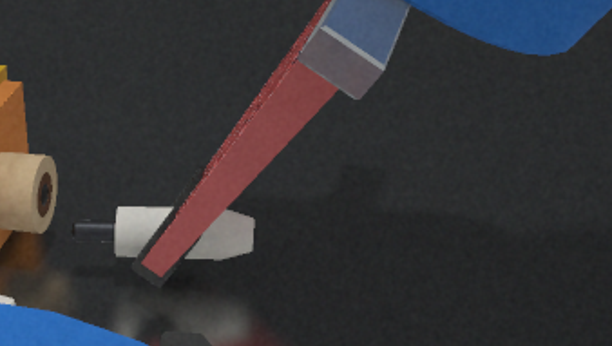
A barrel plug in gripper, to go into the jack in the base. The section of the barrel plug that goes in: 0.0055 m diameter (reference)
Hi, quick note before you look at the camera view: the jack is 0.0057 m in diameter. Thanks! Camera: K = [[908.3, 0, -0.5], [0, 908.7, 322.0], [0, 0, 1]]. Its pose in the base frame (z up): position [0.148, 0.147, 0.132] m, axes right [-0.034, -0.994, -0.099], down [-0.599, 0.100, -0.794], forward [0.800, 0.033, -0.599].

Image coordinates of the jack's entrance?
[44, 194]
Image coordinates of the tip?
[73, 230]
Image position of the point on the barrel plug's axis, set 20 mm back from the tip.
[154, 232]
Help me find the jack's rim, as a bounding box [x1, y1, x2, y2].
[40, 183, 48, 205]
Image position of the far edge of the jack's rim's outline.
[48, 195]
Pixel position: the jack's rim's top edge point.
[45, 183]
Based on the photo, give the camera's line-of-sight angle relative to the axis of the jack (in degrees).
71
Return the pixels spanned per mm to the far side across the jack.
1.3
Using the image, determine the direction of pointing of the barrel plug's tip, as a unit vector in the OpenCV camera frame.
[-0.98, -0.05, 0.22]
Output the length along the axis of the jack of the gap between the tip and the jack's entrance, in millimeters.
9.6
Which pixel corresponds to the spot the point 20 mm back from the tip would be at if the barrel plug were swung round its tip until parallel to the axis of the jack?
[152, 239]
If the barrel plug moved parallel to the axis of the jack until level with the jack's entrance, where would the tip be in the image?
[36, 226]
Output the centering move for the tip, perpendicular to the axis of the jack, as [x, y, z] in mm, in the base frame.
[6.6, -2.8, 5.0]
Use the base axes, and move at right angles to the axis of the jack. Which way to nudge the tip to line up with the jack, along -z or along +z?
+z
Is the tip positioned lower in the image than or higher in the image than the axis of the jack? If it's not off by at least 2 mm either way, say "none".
Lower
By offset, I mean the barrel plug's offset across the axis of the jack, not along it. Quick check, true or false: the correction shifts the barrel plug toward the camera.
False
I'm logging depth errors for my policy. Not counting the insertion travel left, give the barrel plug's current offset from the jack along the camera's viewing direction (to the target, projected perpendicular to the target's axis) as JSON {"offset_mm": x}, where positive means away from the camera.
{"offset_mm": -3.4}
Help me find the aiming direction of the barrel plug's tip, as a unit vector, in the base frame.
[0.23, 0.97, 0.00]
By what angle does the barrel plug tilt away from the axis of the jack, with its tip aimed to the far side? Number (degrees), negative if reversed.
-9
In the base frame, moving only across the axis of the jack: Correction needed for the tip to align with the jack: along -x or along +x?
+x
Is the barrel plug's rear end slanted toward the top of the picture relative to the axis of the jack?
Yes
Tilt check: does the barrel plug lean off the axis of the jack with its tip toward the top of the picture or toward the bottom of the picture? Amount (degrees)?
5° down
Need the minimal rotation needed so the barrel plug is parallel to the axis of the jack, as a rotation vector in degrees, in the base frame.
[0, 0, -10]
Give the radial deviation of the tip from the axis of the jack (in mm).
8.8
